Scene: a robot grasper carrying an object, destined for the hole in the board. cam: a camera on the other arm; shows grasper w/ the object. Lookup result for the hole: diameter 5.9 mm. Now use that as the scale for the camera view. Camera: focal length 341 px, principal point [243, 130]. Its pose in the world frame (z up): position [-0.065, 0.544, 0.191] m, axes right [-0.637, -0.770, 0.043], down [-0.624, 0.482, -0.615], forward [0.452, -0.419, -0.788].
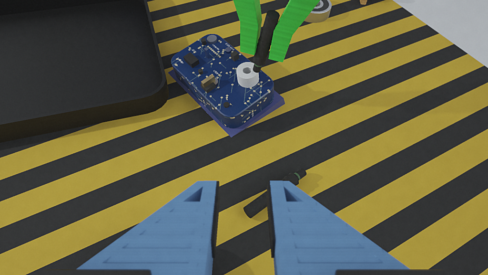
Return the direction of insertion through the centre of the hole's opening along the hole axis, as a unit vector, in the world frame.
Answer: [0.00, -0.17, -0.99]
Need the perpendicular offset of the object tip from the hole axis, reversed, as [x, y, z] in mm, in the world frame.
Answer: [5.8, 3.5, -0.6]
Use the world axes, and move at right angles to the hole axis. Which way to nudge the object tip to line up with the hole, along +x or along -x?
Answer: +x
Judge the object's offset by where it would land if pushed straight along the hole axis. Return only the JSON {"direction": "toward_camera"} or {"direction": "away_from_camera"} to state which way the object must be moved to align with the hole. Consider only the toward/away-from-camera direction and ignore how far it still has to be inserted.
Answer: {"direction": "away_from_camera"}
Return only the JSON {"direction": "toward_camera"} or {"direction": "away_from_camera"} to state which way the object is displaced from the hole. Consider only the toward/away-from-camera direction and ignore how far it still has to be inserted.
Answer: {"direction": "toward_camera"}
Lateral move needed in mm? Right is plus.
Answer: -6.3 mm
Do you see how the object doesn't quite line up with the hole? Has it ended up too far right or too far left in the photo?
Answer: It's ended up too far right.
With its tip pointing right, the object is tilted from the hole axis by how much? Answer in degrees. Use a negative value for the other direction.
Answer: -15
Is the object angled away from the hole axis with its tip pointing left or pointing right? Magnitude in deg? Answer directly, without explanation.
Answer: left, 15°
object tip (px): [256, 69]
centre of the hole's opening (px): [247, 70]
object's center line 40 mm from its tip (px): [270, 23]
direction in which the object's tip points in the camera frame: [-0.17, 0.53, 0.83]
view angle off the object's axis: 44°
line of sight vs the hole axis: 42°
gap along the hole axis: 2.1 mm
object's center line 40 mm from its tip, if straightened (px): [252, 23]
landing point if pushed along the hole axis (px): [256, 72]
